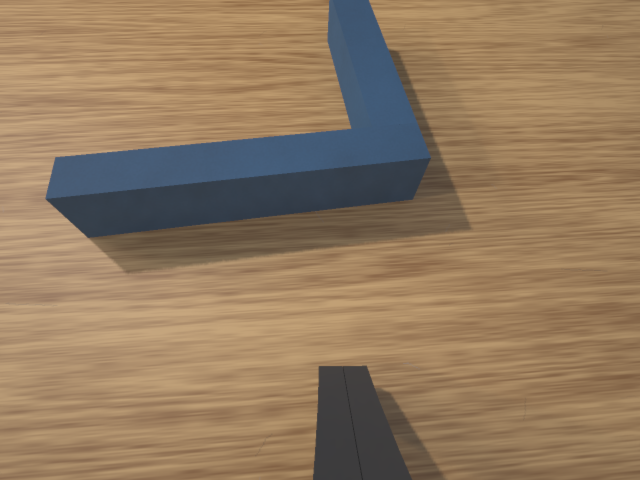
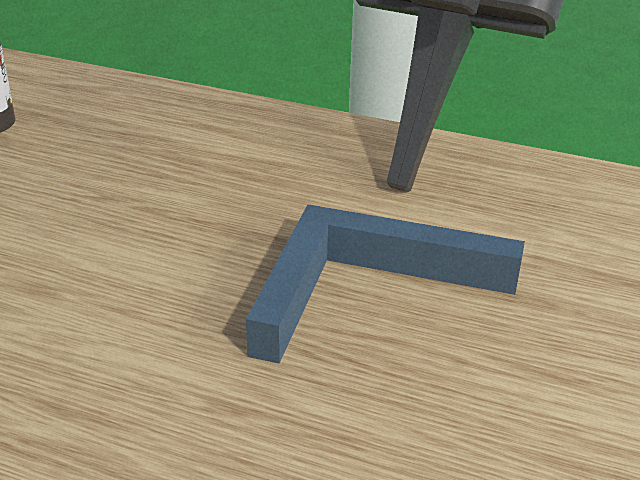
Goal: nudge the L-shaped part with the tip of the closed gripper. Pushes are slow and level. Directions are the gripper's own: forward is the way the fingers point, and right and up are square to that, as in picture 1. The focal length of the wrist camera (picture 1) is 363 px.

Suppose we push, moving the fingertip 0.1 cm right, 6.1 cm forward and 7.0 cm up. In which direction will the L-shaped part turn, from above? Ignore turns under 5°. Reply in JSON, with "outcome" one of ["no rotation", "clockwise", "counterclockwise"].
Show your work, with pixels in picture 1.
The push goes from (341, 382) to (334, 148).
In picture 1, it goes mostly up.
The center of mass is at (304, 130). Projected to the push's height, it's at (304, 144).
The push's line passes right of the center of mass.
Pushing up, right of the center of mass, turns it counterclockwise.
Answer: {"outcome": "counterclockwise"}
